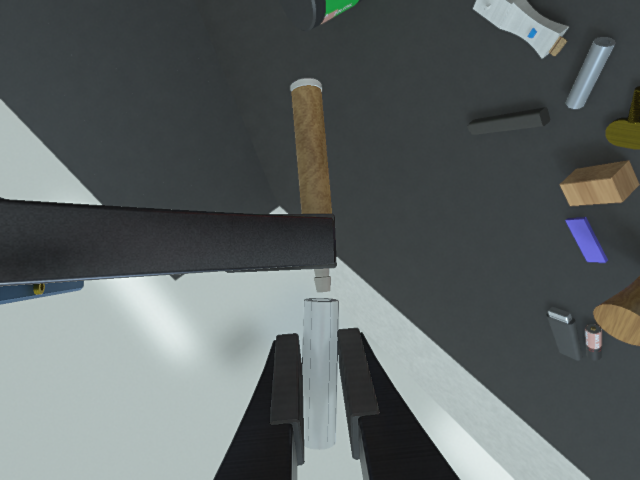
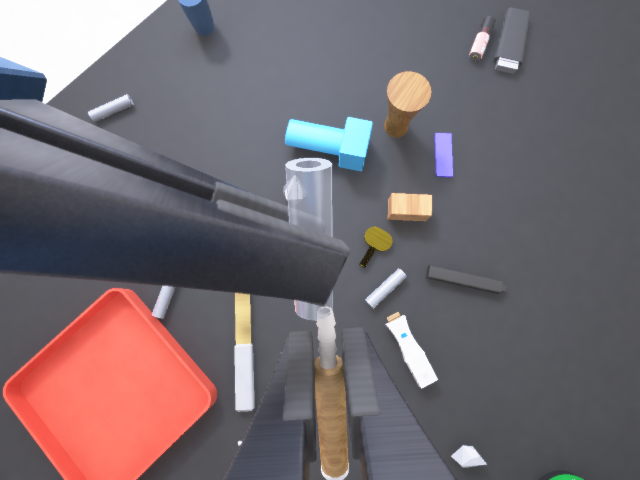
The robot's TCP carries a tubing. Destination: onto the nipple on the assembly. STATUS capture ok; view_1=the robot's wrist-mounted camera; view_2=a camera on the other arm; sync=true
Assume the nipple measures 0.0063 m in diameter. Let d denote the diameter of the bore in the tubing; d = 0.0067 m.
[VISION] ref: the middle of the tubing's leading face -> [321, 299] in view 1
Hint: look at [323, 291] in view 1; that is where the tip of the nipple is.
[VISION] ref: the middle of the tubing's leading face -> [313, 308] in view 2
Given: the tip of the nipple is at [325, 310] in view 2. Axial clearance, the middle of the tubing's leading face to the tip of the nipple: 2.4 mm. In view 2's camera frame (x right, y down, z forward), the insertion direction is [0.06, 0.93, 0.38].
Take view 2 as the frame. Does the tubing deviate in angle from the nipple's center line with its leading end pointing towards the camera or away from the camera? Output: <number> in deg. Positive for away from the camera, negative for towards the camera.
6

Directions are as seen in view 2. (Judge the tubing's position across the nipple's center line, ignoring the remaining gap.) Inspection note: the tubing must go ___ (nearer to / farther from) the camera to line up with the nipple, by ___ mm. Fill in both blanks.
Farther from, 2.0 mm

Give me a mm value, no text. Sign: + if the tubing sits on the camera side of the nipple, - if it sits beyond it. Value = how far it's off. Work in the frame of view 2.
2.0

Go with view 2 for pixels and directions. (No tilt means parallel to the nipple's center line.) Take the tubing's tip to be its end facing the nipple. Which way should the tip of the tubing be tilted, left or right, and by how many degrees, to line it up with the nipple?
Right, 2 degrees
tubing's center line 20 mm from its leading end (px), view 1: [319, 358]
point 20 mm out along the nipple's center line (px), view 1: [328, 348]
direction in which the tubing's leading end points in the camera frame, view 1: [0.02, -1.00, 0.04]
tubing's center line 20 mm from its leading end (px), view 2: [312, 254]
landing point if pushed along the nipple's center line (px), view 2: [314, 314]
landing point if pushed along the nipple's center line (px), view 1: [320, 292]
